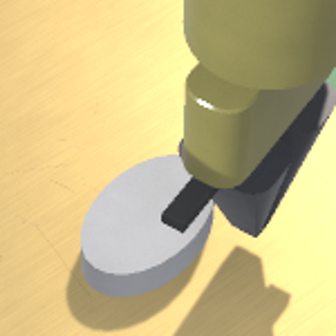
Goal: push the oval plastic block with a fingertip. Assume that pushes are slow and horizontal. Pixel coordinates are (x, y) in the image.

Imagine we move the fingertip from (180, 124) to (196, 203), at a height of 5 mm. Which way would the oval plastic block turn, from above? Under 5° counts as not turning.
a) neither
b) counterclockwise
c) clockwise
c

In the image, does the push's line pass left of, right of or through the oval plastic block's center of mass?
Right of it

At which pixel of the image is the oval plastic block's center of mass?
(148, 224)

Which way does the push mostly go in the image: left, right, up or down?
down
